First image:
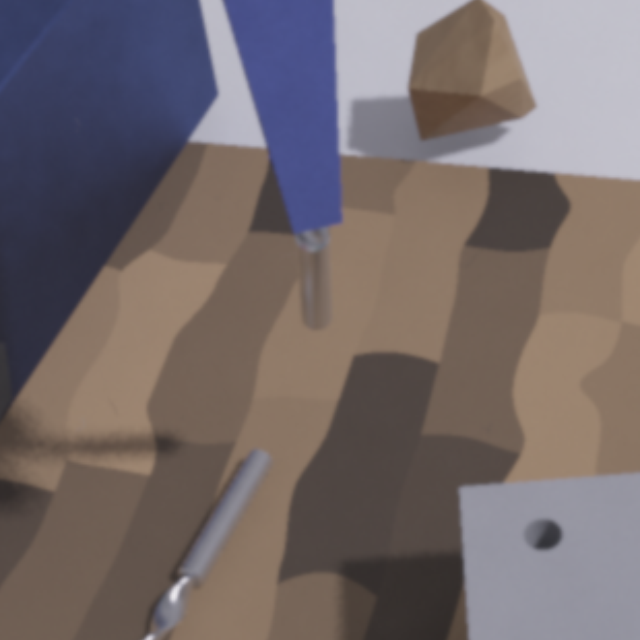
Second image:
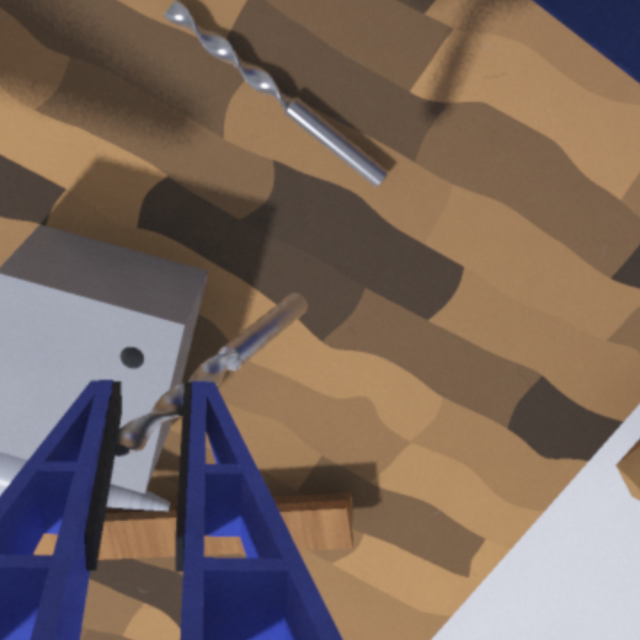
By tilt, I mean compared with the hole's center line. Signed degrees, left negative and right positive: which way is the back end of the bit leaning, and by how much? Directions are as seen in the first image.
+4.3°

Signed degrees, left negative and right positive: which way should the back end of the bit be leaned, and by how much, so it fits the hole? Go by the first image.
-4.3°

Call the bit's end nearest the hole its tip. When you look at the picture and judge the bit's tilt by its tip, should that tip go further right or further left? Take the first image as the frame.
The tip should go further right.

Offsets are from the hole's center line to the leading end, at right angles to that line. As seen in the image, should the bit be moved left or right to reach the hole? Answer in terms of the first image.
Right

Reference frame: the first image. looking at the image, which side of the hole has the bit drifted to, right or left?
left

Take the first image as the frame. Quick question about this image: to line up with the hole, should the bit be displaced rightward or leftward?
It should be displaced rightward.

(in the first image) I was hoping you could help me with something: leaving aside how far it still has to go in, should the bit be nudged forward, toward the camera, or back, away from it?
forward

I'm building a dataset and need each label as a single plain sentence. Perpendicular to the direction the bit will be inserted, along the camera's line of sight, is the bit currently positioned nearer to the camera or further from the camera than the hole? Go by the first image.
It is positioned further from the camera.

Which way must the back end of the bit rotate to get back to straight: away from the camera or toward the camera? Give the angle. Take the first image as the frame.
Away from the camera, 20.8°
